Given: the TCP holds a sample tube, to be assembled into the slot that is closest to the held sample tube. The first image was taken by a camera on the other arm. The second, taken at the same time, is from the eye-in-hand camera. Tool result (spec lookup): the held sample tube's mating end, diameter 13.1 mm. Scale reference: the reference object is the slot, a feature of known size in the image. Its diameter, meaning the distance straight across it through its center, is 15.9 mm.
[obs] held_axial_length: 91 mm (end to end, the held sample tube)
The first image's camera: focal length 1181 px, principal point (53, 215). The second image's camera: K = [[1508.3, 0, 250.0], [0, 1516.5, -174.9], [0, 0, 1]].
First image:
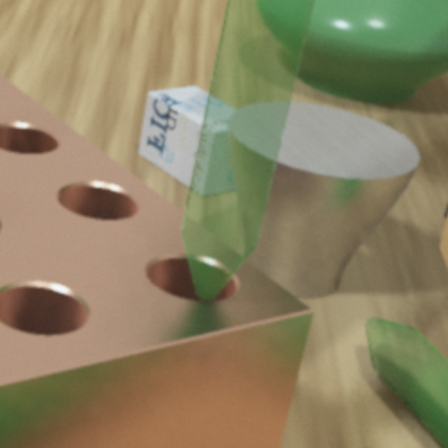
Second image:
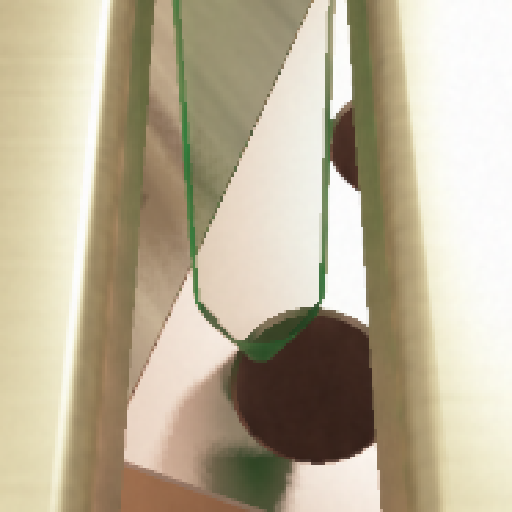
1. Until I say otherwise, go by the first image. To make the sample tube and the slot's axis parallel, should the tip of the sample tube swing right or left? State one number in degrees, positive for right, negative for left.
1
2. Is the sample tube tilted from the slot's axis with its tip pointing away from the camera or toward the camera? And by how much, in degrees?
1° toward
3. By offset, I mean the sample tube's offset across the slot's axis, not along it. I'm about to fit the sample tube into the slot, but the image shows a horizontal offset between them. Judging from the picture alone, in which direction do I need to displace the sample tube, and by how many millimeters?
Left, 3 mm.
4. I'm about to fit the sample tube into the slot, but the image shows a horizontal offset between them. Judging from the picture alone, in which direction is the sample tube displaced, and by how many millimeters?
Right, 3 mm.
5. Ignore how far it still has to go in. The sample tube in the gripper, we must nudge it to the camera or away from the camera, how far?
Away from the camera, 6 mm.
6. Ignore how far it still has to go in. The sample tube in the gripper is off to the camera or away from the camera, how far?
To the camera, 6 mm.
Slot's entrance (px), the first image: (192, 276)
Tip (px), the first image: (205, 294)
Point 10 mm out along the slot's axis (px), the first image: (201, 227)
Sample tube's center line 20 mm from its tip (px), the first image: (228, 192)
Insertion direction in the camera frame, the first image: [-0.12, 0.89, 0.45]
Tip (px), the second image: (260, 346)
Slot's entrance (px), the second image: (314, 382)
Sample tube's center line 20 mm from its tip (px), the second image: (258, 232)
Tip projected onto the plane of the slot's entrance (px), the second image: (260, 347)
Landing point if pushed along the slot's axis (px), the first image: (205, 295)
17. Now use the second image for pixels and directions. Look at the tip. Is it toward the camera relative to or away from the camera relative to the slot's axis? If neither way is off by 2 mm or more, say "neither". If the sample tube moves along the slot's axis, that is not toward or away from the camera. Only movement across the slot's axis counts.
Away
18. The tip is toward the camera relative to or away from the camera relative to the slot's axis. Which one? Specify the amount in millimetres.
4 mm away
